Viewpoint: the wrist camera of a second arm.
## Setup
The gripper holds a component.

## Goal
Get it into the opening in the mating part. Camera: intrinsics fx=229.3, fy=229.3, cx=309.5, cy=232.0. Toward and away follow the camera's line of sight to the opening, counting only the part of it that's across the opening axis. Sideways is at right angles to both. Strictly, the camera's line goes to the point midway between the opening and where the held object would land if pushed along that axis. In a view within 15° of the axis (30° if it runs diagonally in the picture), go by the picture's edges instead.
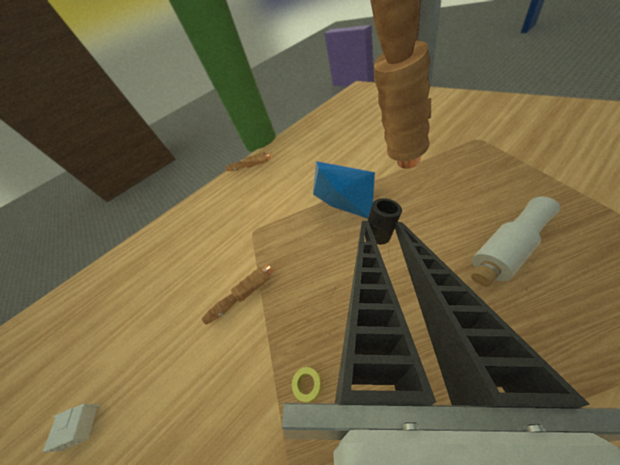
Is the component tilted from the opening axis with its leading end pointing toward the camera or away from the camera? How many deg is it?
20° away
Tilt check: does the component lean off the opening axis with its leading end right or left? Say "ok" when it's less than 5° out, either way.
Right
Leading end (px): (408, 160)
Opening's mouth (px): (387, 207)
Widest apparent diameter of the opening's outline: 22 px
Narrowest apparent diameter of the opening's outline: 13 px
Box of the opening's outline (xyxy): [376, 200, 397, 214]
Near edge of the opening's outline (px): (384, 213)
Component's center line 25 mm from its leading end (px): (404, 114)
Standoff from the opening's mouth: 30.1 mm
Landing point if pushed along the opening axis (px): (390, 208)
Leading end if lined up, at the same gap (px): (404, 159)
